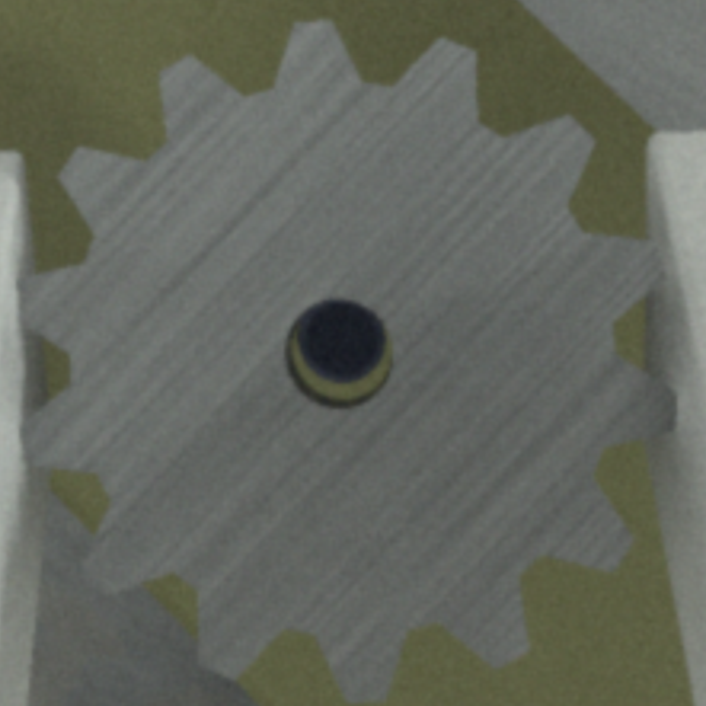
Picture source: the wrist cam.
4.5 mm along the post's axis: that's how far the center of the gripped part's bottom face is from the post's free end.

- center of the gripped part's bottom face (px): x=342, y=347
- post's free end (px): x=341, y=339
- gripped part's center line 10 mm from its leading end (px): x=339, y=352
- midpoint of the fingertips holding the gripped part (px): x=338, y=301
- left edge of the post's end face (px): x=305, y=339
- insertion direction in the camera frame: [0.11, 0.13, 0.99]
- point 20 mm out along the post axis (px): x=343, y=370
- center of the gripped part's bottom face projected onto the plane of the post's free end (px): x=342, y=341
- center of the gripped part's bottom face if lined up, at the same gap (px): x=342, y=345
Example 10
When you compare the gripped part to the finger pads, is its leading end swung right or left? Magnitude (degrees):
1 degree right
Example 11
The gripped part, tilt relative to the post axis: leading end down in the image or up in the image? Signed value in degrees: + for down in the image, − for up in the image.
3
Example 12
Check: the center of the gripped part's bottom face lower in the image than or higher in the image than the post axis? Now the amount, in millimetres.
0 mm
